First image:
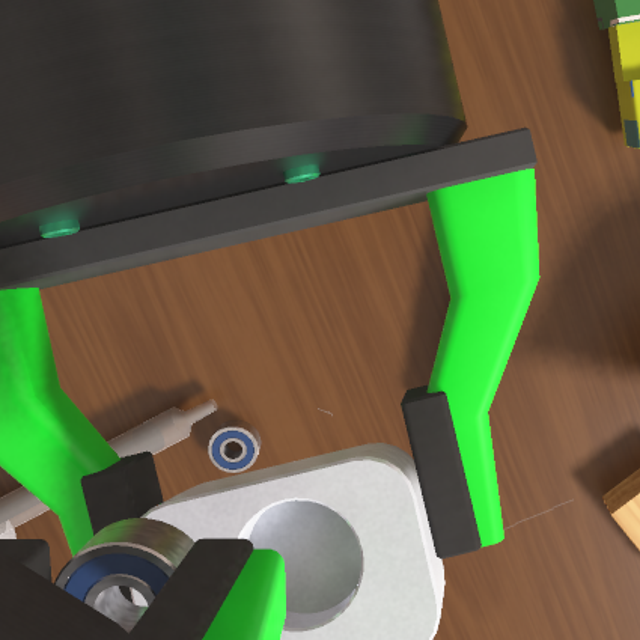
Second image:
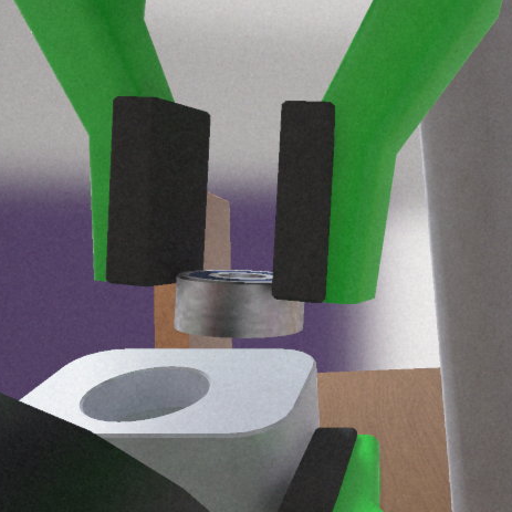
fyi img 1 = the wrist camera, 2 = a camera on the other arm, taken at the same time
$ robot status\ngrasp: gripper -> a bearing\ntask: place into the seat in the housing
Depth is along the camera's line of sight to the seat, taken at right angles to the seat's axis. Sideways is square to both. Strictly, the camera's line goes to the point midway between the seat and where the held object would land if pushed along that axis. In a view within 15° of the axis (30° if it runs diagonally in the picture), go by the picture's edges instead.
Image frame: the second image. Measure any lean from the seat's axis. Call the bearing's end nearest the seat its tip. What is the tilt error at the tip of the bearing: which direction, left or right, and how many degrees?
Left, 8°
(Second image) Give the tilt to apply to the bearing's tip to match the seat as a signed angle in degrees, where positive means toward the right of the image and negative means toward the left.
+8°
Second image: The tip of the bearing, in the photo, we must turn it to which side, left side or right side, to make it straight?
right
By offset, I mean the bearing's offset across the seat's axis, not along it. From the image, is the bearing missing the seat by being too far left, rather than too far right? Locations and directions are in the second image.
No
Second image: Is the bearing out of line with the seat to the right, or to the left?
right
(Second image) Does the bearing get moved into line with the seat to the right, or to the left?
left
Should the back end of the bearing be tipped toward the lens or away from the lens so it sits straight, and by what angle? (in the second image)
Toward the lens, 10°
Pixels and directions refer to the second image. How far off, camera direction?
11.0 mm too close to the camera.
